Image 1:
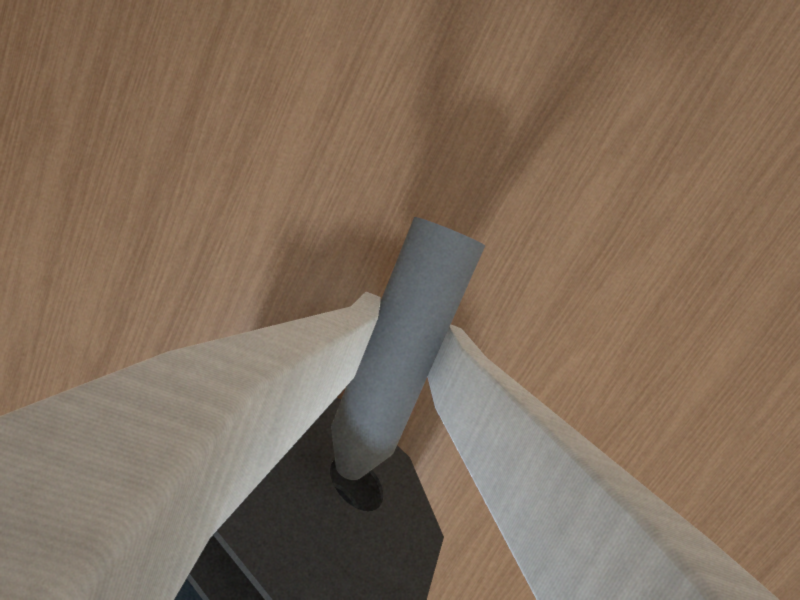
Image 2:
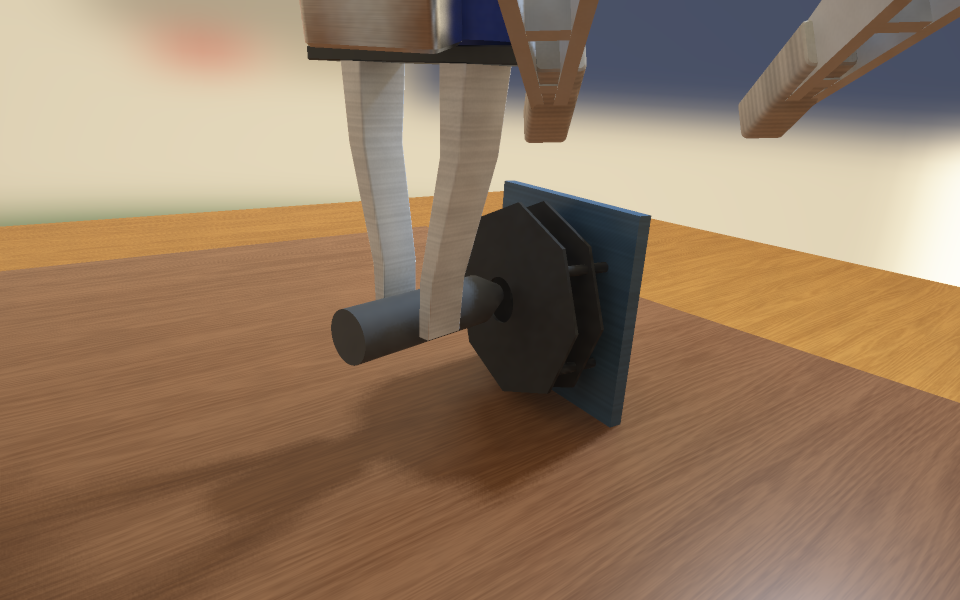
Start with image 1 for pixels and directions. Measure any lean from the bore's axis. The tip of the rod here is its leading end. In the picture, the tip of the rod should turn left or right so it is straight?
left

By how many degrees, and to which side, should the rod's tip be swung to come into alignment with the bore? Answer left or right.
13 degrees, left

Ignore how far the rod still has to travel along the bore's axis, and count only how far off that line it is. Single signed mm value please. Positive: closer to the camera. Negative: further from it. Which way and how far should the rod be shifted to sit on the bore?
-9.1

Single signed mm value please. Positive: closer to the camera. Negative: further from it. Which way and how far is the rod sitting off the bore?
9.1

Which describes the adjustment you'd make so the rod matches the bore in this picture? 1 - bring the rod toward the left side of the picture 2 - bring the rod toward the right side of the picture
2
